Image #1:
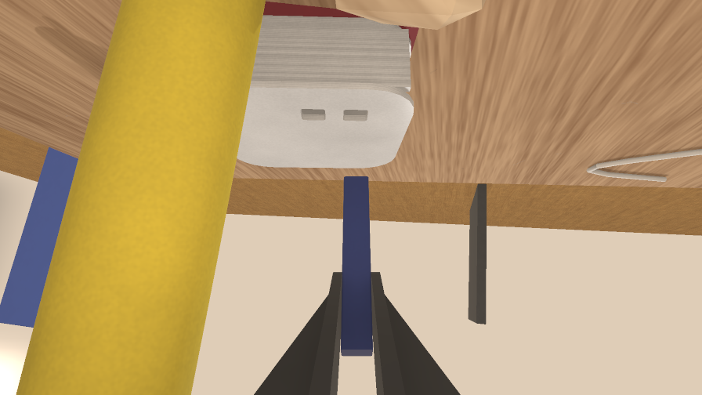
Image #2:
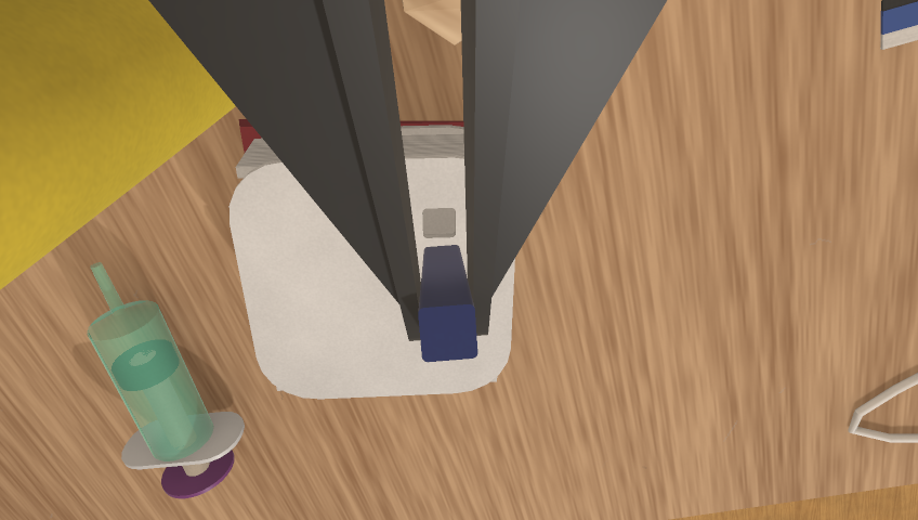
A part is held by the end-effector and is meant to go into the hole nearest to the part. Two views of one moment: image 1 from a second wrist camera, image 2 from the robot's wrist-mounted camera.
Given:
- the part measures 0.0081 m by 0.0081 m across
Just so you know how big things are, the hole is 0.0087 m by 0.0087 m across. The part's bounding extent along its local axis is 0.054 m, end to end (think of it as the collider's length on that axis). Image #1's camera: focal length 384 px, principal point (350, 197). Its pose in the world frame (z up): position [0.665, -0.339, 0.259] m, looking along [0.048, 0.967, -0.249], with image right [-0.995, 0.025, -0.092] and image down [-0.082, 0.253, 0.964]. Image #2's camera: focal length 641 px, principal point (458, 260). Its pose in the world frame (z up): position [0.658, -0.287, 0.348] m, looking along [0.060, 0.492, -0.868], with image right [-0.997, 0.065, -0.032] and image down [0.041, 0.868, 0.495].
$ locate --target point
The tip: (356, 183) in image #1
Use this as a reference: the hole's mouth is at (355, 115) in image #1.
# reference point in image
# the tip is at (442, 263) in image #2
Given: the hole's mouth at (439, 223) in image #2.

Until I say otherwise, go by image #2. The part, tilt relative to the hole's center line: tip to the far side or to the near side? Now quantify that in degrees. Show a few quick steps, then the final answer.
If it were straight, the part would be seen about 30° from end-on
It's seen about 11° from end-on
Its tail end leans 30 - 11 = 19° to the near side, so its tip points to the far side
Final answer: 19 degrees to the far side

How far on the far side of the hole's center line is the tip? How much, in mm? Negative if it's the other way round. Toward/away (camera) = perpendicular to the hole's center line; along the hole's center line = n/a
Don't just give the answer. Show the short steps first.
Image #2: tip at (442, 263), hole at (439, 223)
Image #1: tip at (356, 183), hole at (355, 115)
Let g be the gap along the axis, d the offset away from image #2's camera, and s the offset to the right in image #2
s ≈ 0.1 mm
In image #2 it looks 9.2 mm out along the axis: 0.44 g + 0.9 d = 9.2
In image #1 it looks 22.3 mm out along the axis: 0.9 g + 0.44 d = 22.3
Solving: g = 26.0 mm, d = -2.5 mm
Final answer: -2.5
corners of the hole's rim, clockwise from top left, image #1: (343, 109), (368, 110), (366, 121), (343, 120)
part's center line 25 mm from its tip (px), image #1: (356, 251)
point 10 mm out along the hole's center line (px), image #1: (355, 141)
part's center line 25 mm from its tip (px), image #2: (444, 288)
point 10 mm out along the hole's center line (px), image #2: (440, 240)
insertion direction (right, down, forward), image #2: [-0.06, -0.49, 0.87]
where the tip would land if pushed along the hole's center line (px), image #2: (439, 213)
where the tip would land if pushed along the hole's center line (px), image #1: (355, 111)
